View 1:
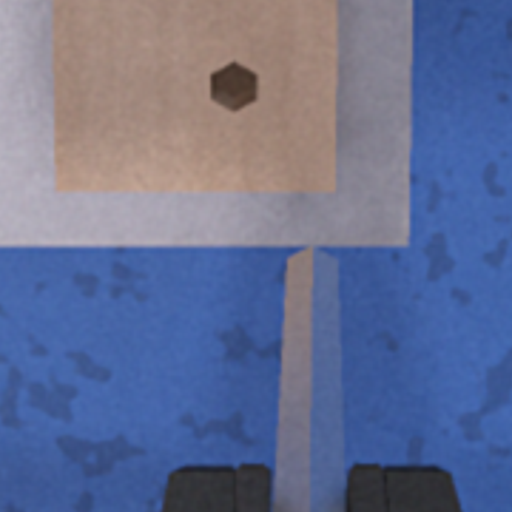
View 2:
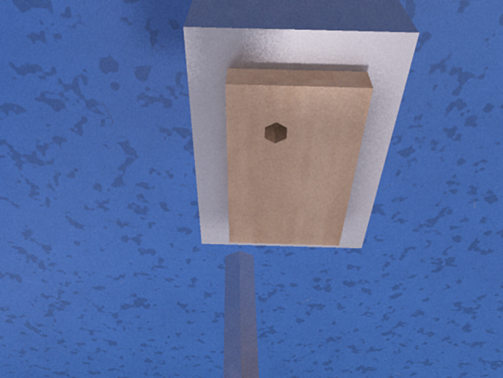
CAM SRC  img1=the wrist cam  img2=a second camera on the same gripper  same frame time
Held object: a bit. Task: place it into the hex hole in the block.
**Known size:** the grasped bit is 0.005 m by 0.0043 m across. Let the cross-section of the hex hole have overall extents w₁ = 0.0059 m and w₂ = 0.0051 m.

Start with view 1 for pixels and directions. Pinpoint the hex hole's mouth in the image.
x=234, y=87

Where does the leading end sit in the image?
x=312, y=272

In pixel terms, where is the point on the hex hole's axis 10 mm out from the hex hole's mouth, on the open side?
x=234, y=114

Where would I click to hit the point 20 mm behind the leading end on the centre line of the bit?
x=311, y=368

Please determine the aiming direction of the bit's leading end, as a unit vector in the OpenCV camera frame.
[0.06, -0.10, 0.99]

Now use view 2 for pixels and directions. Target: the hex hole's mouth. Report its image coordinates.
x=275, y=133

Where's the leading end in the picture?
x=239, y=259

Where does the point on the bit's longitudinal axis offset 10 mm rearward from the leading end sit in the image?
x=240, y=317

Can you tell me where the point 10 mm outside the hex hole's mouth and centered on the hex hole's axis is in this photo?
x=276, y=160

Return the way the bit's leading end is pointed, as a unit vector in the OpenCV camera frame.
[-0.03, -0.69, 0.72]

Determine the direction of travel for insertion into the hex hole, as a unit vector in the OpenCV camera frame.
[0.02, -0.66, 0.75]

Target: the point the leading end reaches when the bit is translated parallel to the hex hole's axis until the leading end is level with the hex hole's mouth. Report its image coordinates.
x=247, y=115

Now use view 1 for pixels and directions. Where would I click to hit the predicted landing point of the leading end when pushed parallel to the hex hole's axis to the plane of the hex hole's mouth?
x=293, y=126

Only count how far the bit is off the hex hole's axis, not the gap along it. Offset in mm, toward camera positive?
-5.0 mm

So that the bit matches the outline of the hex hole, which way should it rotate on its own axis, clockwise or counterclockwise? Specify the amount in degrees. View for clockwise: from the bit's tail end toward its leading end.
0°

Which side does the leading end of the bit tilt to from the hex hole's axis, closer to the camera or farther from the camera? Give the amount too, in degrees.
3° farther

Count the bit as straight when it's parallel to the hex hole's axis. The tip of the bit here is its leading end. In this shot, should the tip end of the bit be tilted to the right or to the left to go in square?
It should be tilted to the left.

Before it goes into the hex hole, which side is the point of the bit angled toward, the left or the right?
It's angled toward the right.

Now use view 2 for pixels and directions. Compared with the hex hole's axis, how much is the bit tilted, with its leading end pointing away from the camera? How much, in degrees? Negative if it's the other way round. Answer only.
-2

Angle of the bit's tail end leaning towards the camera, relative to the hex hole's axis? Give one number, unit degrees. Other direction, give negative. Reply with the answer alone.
-2

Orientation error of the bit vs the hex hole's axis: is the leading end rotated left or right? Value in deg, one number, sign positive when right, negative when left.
-3

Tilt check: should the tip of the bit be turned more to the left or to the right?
right
